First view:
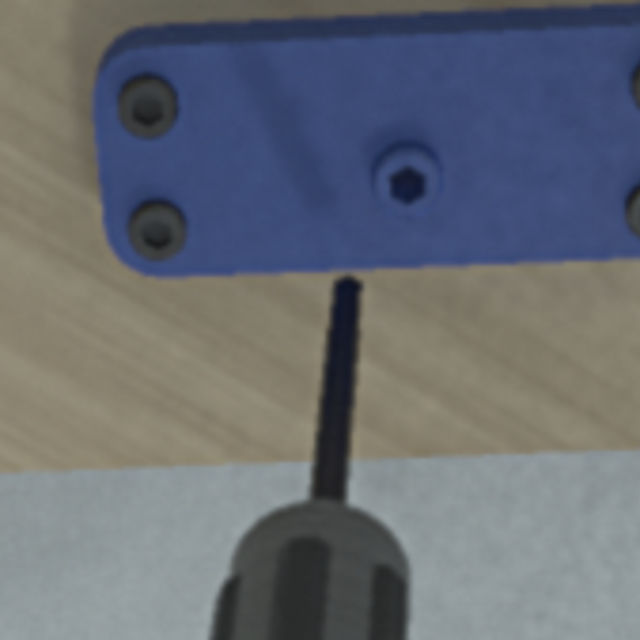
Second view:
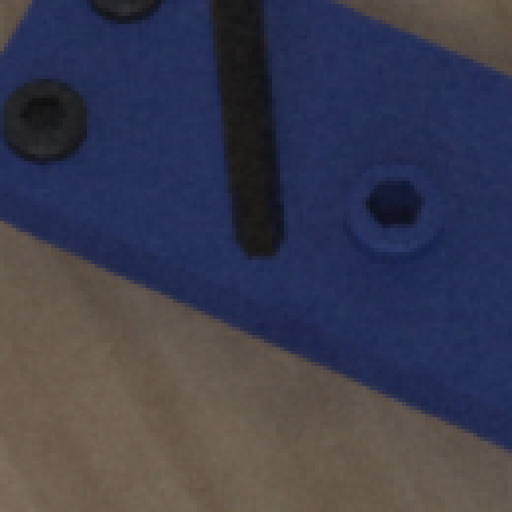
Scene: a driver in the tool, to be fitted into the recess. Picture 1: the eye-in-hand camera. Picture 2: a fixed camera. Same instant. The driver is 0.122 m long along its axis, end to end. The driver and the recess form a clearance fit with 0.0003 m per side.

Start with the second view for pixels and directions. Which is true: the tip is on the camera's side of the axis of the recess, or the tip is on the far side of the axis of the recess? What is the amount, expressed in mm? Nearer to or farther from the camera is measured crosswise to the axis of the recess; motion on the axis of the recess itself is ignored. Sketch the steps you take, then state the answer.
The second view: tip at (260, 240), recess at (394, 203)
The first view: tip at (347, 288), recess at (407, 185)
Let g be the gap along the axis, d the offset away from the second view's camera, and s the offset to the right in the second view
s ≈ -9.1 mm
In the second view it looks -3.2 mm out along the axis: 0.45 g + 0.89 d + 0.03 s = -3.2
In the first view it looks 9.1 mm out along the axis: 0.39 g - 0.87 d - 0.31 s = 9.1
Solving: g = 4.1 mm, d = -5.4 mm
Answer: 5.4 mm to the camera's side
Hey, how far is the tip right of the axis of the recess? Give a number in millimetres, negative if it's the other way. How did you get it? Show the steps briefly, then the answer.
Tip at (260, 240), recess at (394, 203)
Gap along the axis ≈ 4.3 mm
Pushed straight in, it lands at (260, 267)
Its miss has a component of 132.2 px left
Scale that way ≈ 14.58 px/mm
Offset = 132.2 / 14.58 = 9.1 mm
Answer: -9.1
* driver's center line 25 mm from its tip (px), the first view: (336, 407)
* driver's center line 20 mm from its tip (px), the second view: (245, 95)
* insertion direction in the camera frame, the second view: [0.03, 0.50, 0.86]
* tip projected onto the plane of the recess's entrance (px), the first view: (347, 270)
